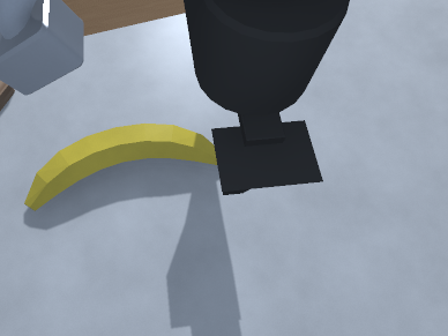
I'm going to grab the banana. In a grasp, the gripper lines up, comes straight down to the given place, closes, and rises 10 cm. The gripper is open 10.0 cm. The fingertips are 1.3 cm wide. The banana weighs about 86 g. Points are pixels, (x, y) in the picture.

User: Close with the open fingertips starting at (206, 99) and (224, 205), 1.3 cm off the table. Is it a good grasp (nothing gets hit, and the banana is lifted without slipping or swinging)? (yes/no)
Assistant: no
